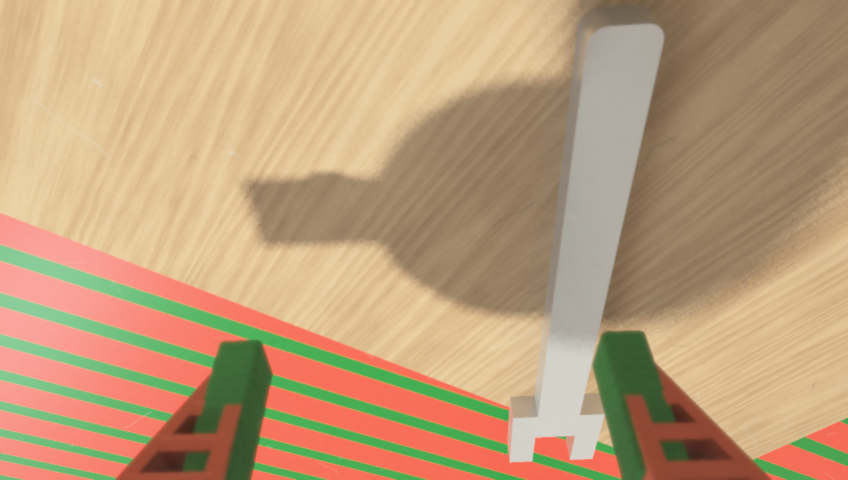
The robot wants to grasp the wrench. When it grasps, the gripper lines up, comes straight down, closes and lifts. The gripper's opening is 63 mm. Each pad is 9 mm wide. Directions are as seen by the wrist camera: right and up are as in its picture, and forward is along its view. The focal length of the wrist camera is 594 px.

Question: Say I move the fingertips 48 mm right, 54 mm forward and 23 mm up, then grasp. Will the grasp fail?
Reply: No
